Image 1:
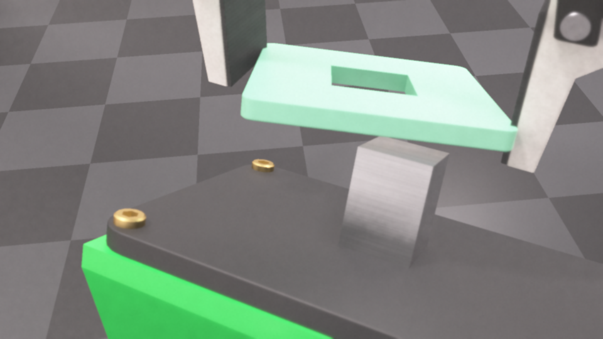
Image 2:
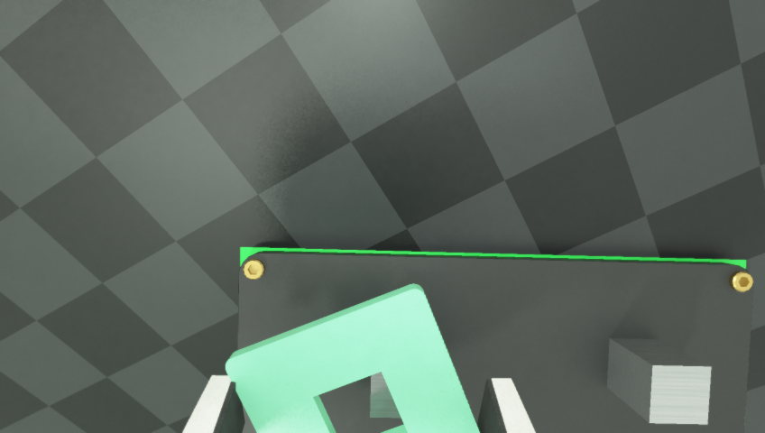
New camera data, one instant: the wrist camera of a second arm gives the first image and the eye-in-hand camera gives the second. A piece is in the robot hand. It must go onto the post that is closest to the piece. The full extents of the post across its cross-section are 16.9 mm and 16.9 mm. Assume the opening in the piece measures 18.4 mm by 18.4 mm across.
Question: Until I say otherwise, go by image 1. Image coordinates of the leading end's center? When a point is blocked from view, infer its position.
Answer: [369, 97]

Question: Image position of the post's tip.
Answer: [405, 150]

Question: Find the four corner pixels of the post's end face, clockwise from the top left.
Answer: [357, 146], [381, 135], [449, 153], [433, 166]

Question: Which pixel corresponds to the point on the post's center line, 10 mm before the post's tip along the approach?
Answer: [414, 106]

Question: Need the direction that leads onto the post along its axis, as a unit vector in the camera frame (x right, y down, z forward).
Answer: [-0.17, 0.95, 0.28]

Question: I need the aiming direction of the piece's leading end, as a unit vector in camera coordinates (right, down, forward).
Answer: [-0.12, 0.92, 0.38]

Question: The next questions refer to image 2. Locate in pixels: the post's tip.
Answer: [400, 389]

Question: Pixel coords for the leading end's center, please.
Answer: [361, 405]

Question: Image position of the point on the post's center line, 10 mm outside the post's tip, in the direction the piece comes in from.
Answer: [402, 405]

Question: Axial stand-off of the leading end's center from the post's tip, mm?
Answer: 9.6 mm

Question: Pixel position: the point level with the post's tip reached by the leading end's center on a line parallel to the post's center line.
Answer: [362, 389]

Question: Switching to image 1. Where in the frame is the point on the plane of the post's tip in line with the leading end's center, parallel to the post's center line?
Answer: [360, 138]

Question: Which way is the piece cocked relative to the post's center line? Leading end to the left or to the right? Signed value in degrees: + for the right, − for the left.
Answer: 1.7

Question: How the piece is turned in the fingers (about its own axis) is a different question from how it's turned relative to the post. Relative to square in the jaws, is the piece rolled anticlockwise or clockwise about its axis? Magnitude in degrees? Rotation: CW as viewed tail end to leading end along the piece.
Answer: 23.4° anticlockwise

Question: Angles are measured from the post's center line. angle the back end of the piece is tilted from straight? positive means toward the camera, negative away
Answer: +6.8°

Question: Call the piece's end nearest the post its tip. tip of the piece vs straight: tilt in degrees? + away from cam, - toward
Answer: +6.8°

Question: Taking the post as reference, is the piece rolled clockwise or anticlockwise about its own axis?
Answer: anticlockwise

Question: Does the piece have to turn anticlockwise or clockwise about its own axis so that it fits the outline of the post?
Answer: clockwise

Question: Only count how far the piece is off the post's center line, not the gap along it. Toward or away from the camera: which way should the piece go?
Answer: Toward the camera

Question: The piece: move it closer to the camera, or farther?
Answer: Closer

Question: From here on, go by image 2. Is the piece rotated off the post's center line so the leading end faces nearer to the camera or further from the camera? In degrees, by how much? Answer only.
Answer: 7.0° nearer

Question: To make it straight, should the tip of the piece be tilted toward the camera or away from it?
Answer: The tip should be tilted 7.0° away from the camera.
